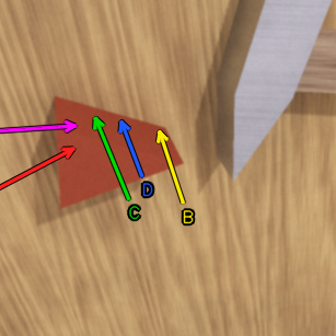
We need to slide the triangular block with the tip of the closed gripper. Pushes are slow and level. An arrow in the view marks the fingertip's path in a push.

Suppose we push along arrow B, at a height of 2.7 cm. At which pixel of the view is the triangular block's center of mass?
[95, 149]

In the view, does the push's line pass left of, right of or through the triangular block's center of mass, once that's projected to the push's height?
Right of it

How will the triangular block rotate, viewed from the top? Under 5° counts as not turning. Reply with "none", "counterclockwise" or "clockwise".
counterclockwise
